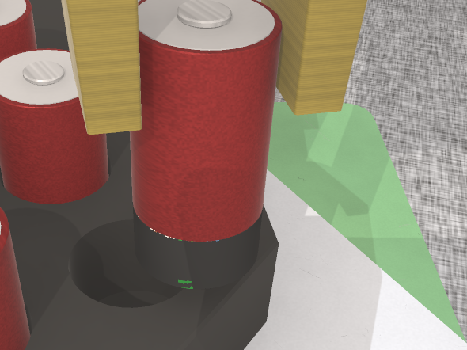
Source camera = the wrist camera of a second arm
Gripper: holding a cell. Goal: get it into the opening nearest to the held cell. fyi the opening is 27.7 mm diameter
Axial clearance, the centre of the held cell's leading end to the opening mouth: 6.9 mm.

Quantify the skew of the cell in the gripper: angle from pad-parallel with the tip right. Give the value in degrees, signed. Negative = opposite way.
0

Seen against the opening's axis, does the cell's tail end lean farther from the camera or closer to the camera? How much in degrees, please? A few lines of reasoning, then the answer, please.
Tip at x=196, y=247
50 mm back along its center line: x=204, y=17
If it were straight, that would be at x=207, y=24
The difference has a component of 6.6 px farther from the camera
At about 2.81 px/mm, that's 6.6 / 2.81 = 2.3 mm
Its tail end leans asin(2.3 / 50) = 3° that way, so its tip points closer to the camera
Answer: farther, 3°

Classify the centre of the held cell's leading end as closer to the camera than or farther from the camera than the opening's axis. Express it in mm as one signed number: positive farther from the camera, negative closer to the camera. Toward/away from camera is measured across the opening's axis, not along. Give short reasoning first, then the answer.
Tip at x=196, y=247, opening at x=132, y=260
Gap along the axis ≈ 6.9 mm
Pushed straight in, it lands at x=195, y=271
Its miss has a component of 9.8 px closer to the camera
Scale that way ≈ 3.22 px/mm
Offset = 9.8 / 3.22 = 3.0 mm
Answer: -3.0

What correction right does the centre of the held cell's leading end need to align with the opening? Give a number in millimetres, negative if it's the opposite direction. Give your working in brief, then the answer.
Tip at x=196, y=247, opening at x=132, y=260
Gap along the axis ≈ 6.9 mm
Pushed straight in, it lands at x=195, y=271
Its miss has a component of 63.0 px right
Scale that way ≈ 4.59 px/mm
Offset = 63.0 / 4.59 = 13.7 mm
Answer: -13.7

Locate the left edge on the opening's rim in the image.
x=68, y=260

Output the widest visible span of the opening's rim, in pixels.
127 px

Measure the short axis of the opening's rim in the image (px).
88 px

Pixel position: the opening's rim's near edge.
x=130, y=307

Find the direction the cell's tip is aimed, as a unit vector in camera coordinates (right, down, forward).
[-0.05, 0.75, 0.66]

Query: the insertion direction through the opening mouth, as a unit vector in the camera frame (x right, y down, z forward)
[-0.06, 0.71, 0.70]

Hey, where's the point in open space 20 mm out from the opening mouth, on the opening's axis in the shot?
x=129, y=189
